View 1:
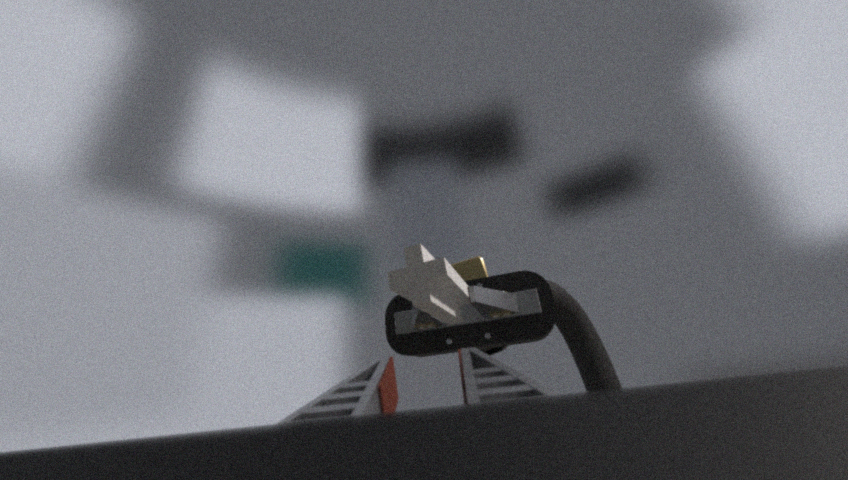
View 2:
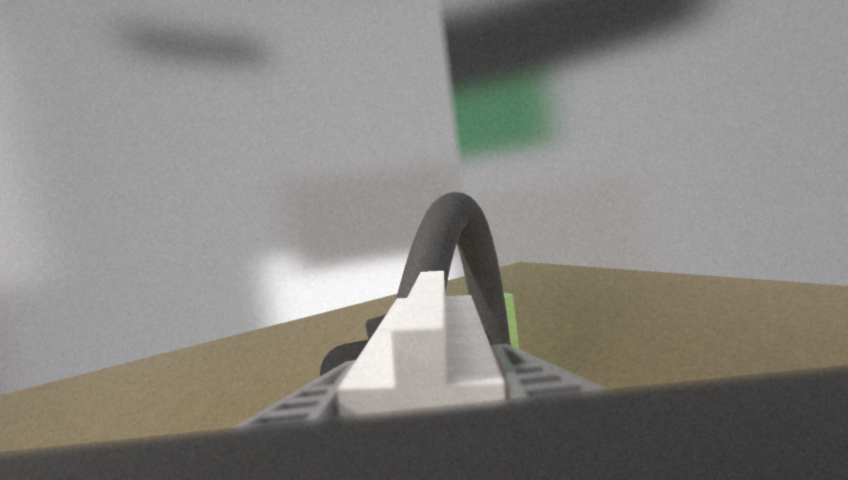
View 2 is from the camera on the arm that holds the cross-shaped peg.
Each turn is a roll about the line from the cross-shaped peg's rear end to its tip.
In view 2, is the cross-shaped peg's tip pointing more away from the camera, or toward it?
Away
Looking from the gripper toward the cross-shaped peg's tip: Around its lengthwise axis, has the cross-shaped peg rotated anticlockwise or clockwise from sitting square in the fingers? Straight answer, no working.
Clockwise
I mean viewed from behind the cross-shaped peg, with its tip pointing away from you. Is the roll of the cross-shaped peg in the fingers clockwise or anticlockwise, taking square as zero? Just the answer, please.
Clockwise
